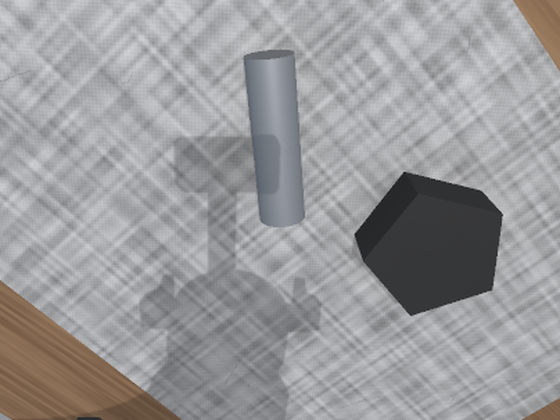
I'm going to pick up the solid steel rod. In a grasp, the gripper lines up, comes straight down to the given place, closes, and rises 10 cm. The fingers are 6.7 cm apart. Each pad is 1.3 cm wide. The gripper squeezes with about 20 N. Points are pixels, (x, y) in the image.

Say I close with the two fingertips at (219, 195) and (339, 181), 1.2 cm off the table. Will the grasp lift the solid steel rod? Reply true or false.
true
